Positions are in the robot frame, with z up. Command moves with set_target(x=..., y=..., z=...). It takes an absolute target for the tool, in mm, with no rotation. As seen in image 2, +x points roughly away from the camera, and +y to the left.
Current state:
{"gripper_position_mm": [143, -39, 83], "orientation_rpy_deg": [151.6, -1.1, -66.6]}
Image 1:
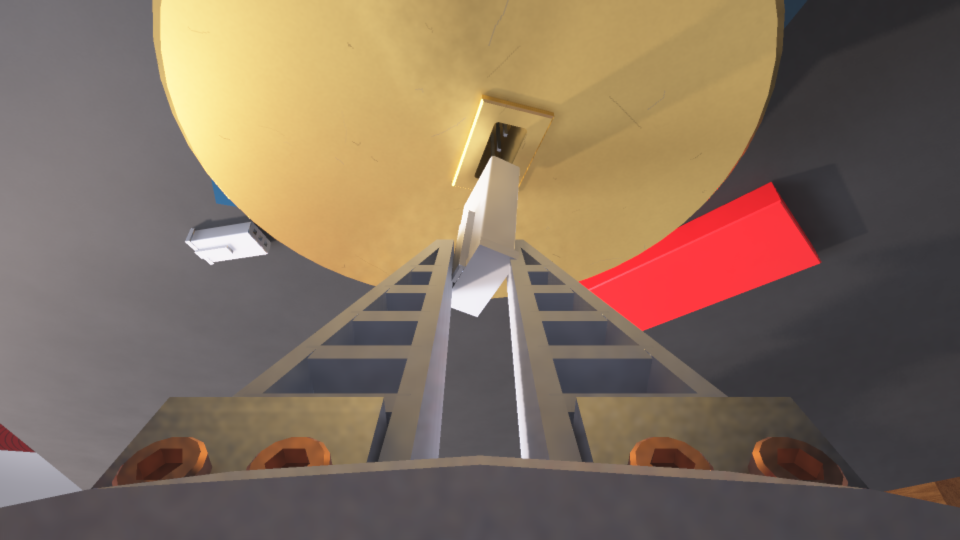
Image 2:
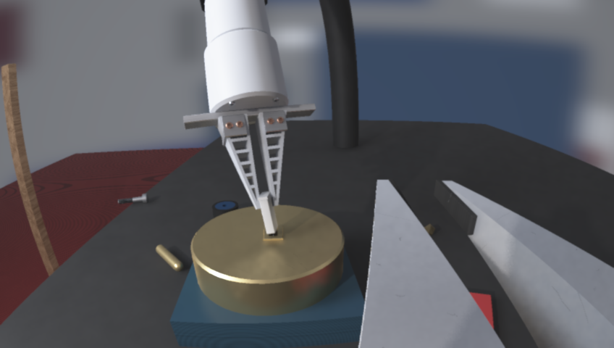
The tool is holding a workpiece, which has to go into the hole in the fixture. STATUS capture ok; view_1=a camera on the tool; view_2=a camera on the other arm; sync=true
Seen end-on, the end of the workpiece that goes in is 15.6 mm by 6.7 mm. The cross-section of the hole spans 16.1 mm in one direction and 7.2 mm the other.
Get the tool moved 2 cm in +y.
set_target(x=143, y=-19, z=83)
